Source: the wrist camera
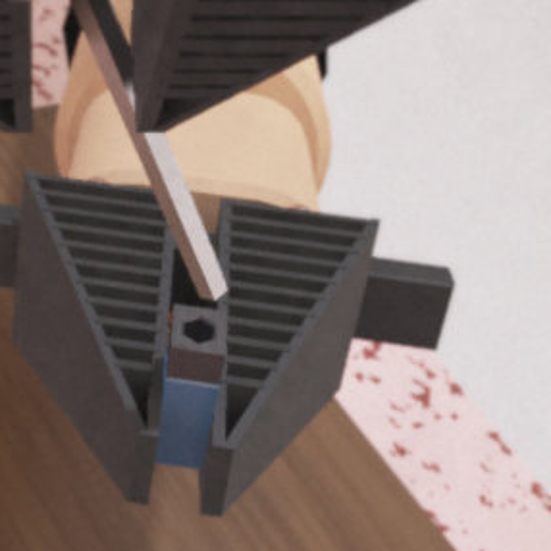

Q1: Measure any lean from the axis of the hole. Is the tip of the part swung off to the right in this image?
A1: Yes.
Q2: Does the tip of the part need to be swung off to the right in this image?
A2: No.
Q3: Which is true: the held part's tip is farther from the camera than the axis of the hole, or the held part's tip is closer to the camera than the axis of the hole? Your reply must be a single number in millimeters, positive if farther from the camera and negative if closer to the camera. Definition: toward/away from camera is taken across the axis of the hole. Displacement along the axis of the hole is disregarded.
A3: -3.8
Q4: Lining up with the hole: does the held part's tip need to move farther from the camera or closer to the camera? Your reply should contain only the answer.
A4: Farther
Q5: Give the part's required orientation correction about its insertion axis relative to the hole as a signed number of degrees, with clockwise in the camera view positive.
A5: 12°
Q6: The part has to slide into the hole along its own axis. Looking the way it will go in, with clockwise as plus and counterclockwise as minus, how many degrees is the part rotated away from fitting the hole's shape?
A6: -12°
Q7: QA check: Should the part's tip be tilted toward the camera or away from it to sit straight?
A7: The tip should be tilted 14° toward the camera.
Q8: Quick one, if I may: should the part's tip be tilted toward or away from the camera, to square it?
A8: Toward
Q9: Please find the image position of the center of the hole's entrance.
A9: [199, 329]
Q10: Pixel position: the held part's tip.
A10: [212, 288]
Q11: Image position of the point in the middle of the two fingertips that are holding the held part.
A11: [82, 82]
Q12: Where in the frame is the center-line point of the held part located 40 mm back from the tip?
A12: [112, 51]
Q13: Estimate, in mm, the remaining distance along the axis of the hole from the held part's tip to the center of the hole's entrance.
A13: 11.2 mm
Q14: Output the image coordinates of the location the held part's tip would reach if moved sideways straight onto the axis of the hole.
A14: [211, 265]
